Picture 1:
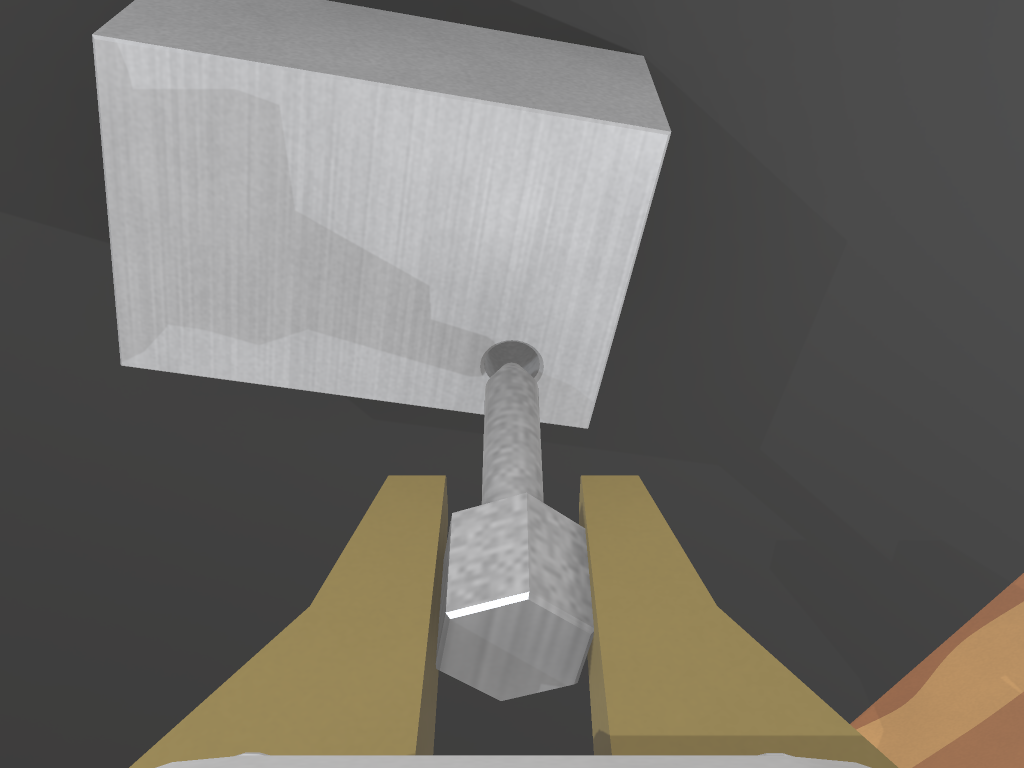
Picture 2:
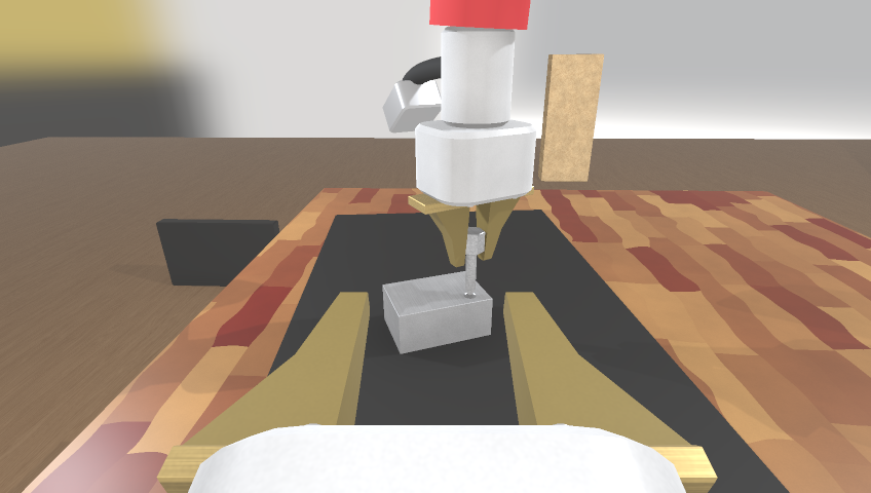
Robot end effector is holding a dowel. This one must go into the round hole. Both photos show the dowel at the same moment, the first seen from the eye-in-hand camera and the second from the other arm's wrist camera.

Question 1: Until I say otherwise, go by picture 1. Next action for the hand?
It's lined up and straight, so slide it straight in.
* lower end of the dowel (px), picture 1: (511, 372)
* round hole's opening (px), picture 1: (511, 366)
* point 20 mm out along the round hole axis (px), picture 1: (511, 455)
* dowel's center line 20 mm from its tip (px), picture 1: (512, 462)
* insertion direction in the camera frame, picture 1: [0.00, -0.59, 0.81]
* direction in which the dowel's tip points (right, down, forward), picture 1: [0.00, -0.59, 0.81]
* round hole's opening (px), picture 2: (470, 295)
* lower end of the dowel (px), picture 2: (470, 293)
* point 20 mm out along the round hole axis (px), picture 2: (470, 271)
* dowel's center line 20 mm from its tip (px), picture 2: (470, 269)
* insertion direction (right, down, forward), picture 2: [0.01, 0.92, 0.40]
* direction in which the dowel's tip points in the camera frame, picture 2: [0.00, 0.92, 0.40]
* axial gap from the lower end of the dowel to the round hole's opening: 1.3 mm
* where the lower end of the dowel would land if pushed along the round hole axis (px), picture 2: (469, 295)
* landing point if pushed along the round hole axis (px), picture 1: (511, 366)

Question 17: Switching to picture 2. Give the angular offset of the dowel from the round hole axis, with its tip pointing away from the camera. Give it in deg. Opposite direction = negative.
0
